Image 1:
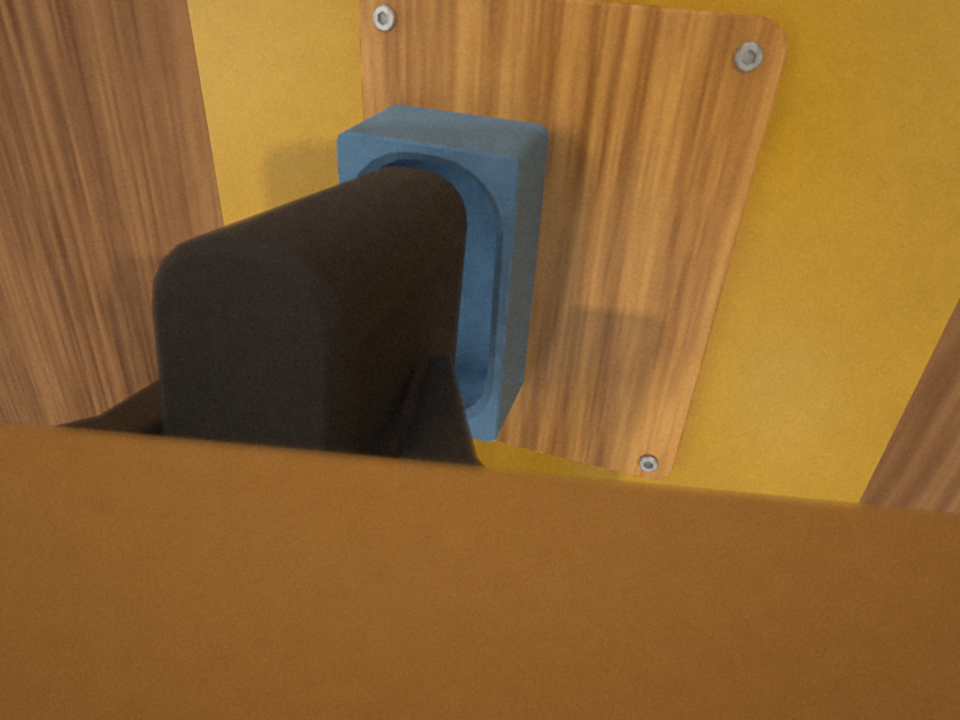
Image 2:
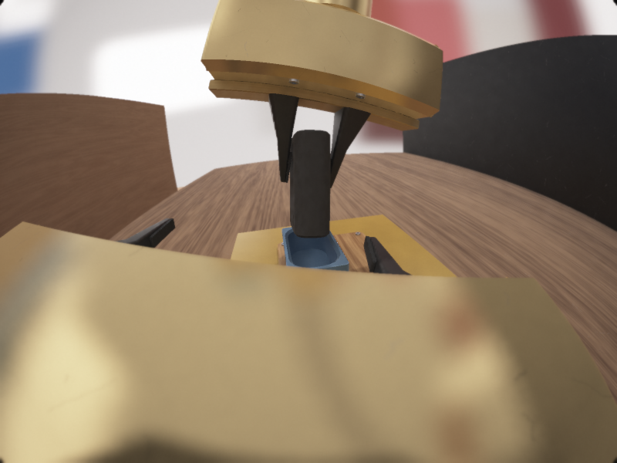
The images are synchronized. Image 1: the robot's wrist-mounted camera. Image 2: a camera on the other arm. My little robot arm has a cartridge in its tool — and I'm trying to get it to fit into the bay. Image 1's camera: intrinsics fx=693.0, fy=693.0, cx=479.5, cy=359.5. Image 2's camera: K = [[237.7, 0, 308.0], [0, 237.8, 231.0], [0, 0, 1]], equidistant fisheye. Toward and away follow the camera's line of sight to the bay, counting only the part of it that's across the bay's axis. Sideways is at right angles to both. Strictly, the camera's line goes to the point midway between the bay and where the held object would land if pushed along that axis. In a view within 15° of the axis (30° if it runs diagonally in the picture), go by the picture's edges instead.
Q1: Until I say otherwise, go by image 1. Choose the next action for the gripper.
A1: Swing the cartridge's rear end 12° away from the camera, pivoting on its leading end. Move the cartridge 2.2 mm right and 2.9 mm away from the camera. Then push it straight in.
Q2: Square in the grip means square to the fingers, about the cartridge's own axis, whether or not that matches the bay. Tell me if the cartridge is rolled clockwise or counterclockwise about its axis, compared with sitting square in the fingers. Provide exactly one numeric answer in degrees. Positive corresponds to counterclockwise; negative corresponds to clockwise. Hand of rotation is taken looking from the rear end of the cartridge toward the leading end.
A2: -1
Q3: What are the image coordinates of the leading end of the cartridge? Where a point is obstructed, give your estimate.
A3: [406, 303]
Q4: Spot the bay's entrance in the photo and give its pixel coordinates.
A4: [423, 303]
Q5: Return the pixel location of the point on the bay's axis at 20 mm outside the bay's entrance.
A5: [375, 359]
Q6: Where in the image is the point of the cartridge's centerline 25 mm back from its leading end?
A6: [353, 356]
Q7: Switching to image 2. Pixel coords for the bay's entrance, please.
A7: [310, 242]
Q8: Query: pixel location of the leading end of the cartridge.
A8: [307, 229]
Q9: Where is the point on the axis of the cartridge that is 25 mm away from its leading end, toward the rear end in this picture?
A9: [307, 187]
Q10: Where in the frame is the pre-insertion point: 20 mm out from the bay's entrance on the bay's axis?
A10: [307, 211]
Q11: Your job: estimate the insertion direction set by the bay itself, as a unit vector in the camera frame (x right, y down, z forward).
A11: [0.08, 0.91, 0.40]
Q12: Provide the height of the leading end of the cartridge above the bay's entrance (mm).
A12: 7.2
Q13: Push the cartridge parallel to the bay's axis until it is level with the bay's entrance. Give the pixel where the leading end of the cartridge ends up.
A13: [308, 240]
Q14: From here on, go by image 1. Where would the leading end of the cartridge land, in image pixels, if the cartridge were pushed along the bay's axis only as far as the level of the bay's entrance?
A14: [422, 284]
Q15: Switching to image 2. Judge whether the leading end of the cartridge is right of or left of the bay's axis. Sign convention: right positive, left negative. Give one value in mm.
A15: -0.6
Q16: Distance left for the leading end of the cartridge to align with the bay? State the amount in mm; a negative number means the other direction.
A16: -0.6
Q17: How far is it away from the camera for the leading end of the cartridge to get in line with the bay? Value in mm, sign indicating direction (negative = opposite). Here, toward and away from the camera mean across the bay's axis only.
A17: -3.6
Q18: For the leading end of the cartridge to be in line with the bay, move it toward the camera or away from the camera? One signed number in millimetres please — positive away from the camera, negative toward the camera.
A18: -3.6
